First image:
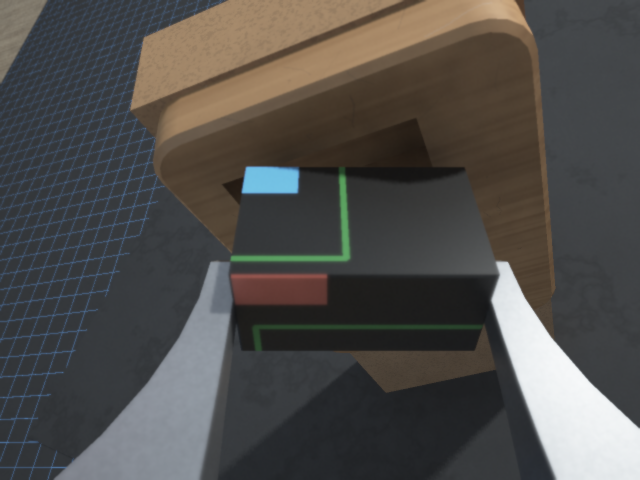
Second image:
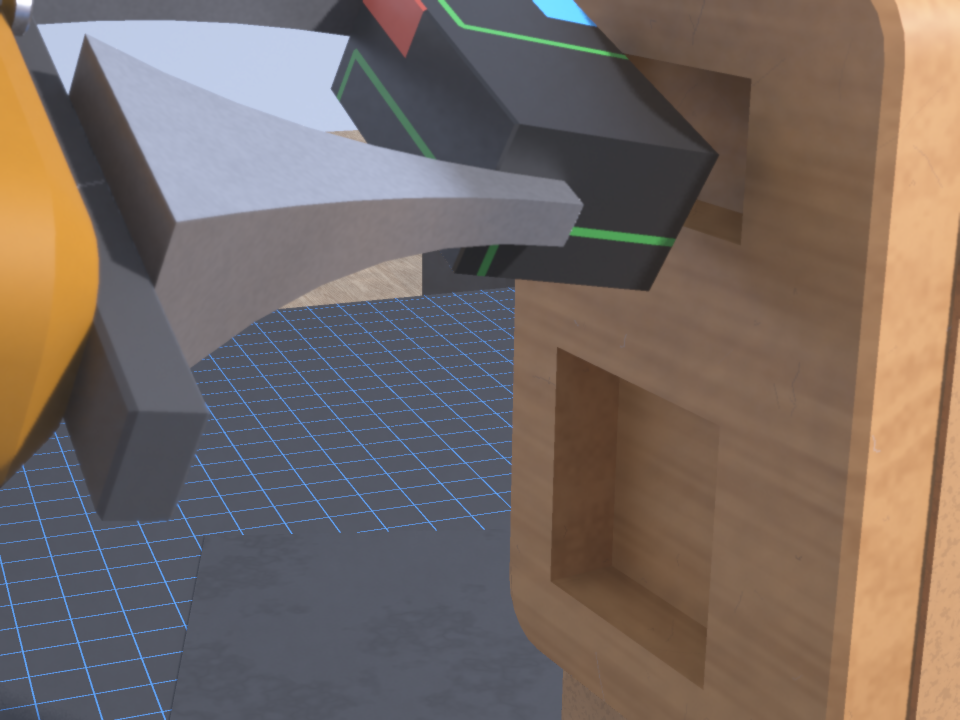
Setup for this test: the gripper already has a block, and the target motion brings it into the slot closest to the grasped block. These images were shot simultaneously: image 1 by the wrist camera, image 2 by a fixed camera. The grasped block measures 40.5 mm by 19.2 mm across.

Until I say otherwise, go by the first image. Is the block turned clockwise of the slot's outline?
Yes.
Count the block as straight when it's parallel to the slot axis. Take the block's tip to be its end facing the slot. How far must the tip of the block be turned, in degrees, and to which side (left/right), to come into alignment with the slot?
3 degrees, left
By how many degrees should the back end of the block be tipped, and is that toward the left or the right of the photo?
3°, toward the right.
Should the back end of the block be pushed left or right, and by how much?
Right, 3°
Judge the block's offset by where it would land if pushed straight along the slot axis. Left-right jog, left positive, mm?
3.7 mm
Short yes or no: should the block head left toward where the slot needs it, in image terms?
Yes
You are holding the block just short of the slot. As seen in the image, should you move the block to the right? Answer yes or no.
No
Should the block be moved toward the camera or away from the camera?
away from the camera
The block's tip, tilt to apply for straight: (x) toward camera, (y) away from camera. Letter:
x
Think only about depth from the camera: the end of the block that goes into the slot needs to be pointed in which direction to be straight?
Toward the camera
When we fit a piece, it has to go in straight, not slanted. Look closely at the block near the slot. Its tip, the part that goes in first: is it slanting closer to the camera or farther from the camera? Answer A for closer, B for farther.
B
